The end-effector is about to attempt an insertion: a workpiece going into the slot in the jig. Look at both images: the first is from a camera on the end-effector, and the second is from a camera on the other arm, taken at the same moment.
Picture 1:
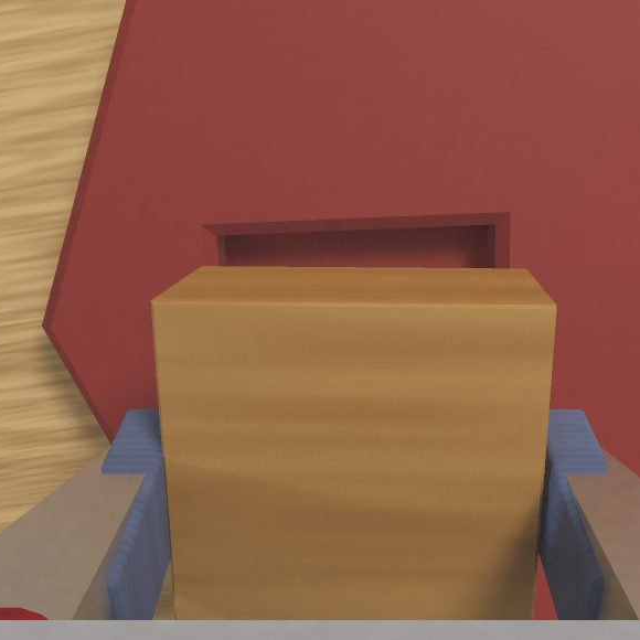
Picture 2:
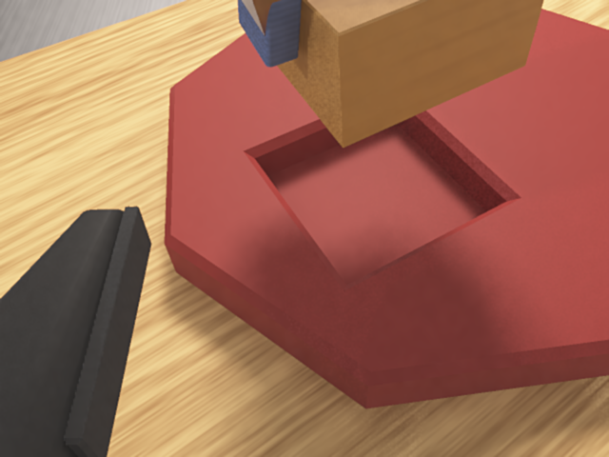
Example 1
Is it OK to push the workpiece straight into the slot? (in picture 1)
No. Tilt the workpiece's rear end 3.1° right, pivoting on its leading end. Turn it 2.3° counterclockwise, as seen from its rear end. Move the workpiece 2 mm down in the image. Then slide it straight in.
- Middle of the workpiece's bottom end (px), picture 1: (362,420)
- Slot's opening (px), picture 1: (360,368)
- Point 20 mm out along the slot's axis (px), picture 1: (361,404)
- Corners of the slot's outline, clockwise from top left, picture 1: (214,237), (497,225), (494,488), (237,497)
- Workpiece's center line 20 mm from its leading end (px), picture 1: (353,481)
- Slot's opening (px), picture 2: (375,173)
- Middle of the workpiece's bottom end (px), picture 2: (379,49)
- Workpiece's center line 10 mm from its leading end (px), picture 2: (380,3)
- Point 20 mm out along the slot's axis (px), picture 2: (380,109)
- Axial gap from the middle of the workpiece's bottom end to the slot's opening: 34 mm
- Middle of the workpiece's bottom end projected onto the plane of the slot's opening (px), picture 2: (370,168)
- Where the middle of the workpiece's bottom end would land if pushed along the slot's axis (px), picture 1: (360,356)
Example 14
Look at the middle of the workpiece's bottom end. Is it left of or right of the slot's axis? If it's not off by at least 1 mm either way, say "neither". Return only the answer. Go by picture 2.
Left
